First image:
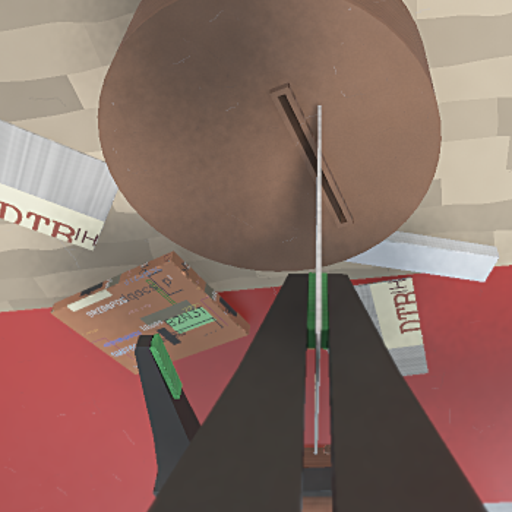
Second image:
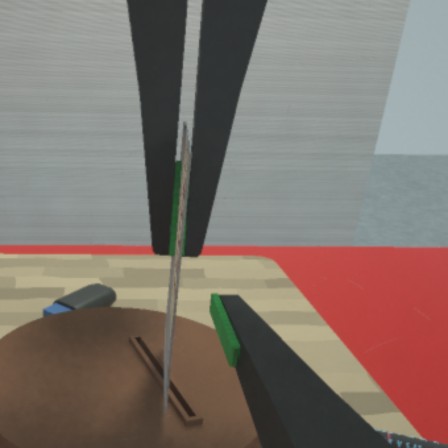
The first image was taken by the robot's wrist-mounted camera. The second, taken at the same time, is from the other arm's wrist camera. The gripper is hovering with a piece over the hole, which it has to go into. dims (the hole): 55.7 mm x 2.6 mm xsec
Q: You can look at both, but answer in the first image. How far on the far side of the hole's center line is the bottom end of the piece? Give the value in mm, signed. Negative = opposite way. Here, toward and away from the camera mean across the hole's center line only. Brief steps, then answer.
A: The first image: tip at [318, 177], hole at [315, 164]
The second image: tip at [165, 369], hole at [162, 372]
Let g be the gap along the axis, d the offset away from the first image's camera, and s the offset to the right in the first image
s ≈ 1.0 mm
In the first image it looks 4.0 mm out along the axis: 0.6 g + 0.8 d = 4.0
In the second image it looks 1.2 mm out along the axis: 0.84 g - 0.54 d + 0.02 s = 1.2
Solving: g = 3.1 mm, d = 2.7 mm
Answer: 2.7

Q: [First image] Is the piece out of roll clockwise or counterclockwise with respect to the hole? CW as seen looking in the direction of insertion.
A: Clockwise
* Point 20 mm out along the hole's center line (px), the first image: [315, 204]
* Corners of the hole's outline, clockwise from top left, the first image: [277, 96], [285, 93], [347, 221], [340, 223]
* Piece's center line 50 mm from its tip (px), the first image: [317, 289]
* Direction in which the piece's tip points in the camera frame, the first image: [0.01, -0.74, 0.67]
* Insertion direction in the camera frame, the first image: [0.01, -0.74, 0.67]
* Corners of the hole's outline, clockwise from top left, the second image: [134, 337], [140, 336], [196, 415], [189, 417]
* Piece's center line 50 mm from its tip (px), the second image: [176, 244]
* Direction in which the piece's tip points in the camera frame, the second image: [-0.03, 0.90, 0.44]
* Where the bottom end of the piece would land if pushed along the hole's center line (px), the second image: [164, 376]
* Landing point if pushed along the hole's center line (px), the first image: [318, 171]

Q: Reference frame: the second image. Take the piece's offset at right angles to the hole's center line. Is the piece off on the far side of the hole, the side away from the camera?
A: No

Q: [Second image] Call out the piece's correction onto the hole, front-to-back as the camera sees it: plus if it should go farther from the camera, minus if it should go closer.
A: +2.6 mm
